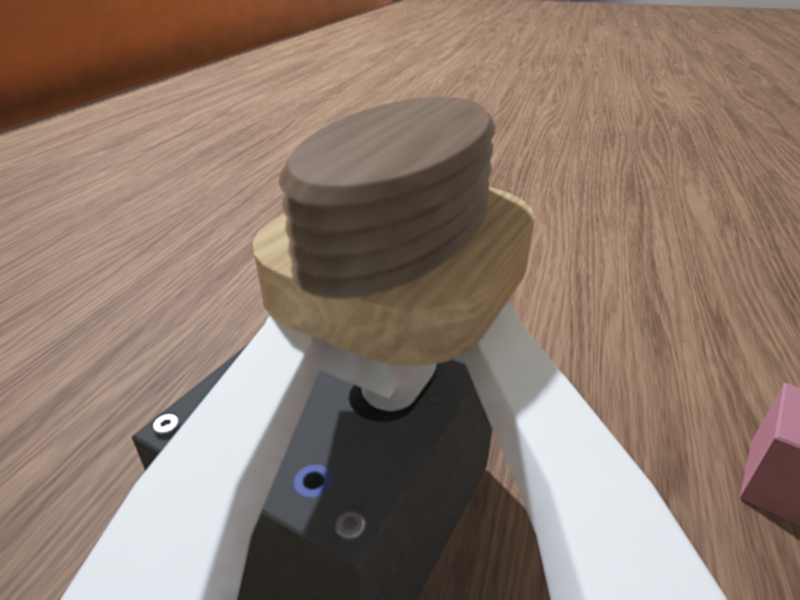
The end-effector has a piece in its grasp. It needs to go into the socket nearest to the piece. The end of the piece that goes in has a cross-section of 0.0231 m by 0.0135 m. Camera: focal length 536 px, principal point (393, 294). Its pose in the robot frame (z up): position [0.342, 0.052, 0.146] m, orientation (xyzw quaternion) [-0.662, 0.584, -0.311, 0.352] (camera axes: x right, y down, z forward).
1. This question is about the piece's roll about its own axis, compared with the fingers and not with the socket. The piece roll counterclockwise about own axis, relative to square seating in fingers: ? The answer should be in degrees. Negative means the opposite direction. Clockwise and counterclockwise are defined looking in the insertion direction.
-30
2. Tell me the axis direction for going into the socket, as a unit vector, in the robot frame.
[0.00, 0.00, -1.00]
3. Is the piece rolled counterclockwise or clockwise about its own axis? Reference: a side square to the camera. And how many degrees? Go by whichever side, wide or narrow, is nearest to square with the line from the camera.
29° clockwise
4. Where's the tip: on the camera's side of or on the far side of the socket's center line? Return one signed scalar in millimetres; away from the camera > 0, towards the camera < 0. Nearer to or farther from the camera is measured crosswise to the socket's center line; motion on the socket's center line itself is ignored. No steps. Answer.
1.1
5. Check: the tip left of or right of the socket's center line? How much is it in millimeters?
1.7 mm right
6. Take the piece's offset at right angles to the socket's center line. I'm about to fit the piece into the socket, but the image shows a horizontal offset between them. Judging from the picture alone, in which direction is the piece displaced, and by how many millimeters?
Right, 1.7 mm.
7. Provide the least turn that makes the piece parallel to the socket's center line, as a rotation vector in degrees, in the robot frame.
[0, 1, 0]
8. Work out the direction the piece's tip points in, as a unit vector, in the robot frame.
[0.01, -0.01, -1.00]
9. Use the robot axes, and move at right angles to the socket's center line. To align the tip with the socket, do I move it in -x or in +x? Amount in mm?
1.3 mm -x
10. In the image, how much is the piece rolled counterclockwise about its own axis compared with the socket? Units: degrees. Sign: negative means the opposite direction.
0
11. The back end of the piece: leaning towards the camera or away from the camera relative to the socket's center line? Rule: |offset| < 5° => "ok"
ok
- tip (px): (399, 379)
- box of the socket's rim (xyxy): [348, 351, 435, 422]
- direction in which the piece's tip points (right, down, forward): [0.01, 0.82, 0.57]
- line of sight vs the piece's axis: 46°
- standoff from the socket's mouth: 0.6 mm
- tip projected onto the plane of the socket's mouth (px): (399, 381)
